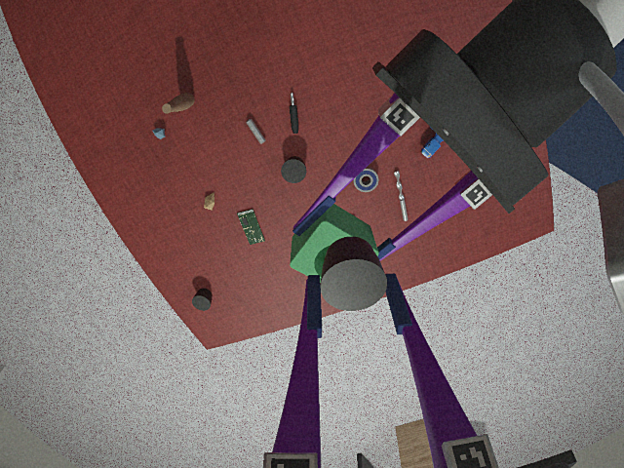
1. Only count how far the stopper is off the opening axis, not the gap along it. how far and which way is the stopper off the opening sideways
8 mm right
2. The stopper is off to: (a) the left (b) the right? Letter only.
b
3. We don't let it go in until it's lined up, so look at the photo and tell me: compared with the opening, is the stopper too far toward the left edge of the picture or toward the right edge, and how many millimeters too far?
Toward the right edge, 8 mm
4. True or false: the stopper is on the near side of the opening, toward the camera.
True
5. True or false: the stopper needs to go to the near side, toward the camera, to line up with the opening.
False
